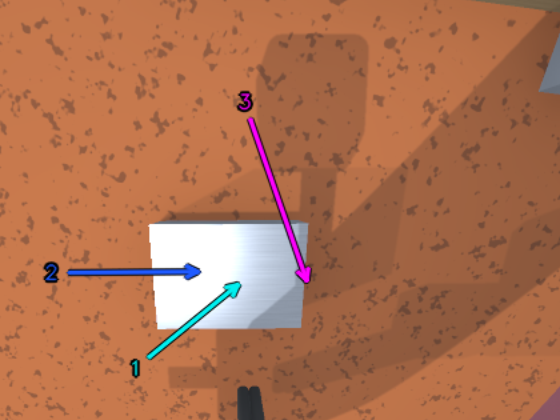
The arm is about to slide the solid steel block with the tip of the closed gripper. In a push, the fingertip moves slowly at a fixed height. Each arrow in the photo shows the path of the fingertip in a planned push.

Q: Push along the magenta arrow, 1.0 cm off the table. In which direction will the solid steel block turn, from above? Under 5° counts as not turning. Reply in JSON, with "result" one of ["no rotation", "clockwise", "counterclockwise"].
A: {"result": "clockwise"}
